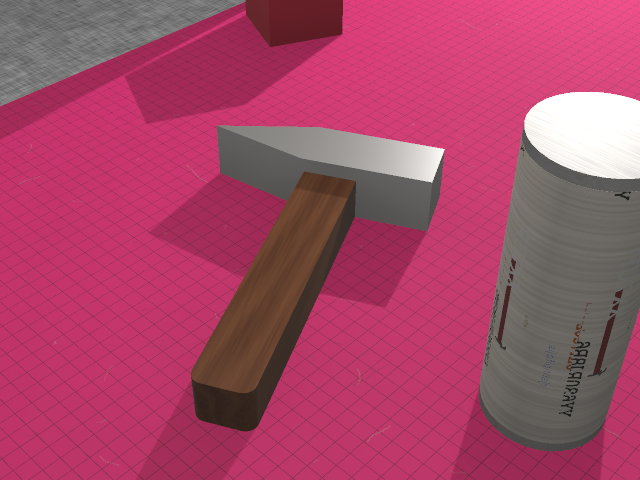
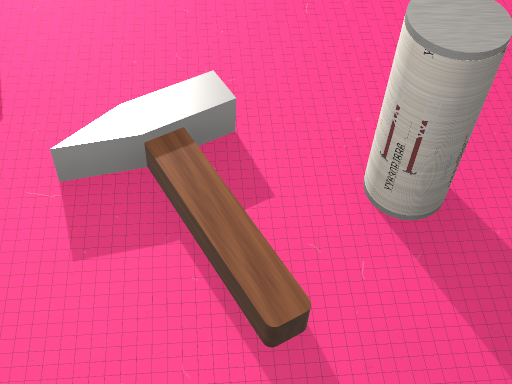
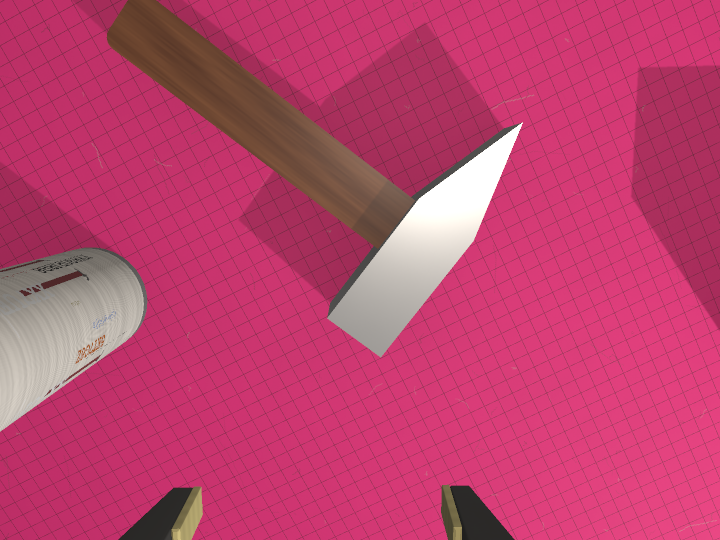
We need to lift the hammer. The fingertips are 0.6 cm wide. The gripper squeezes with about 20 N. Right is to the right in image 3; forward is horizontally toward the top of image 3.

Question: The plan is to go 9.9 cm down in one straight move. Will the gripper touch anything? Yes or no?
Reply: No
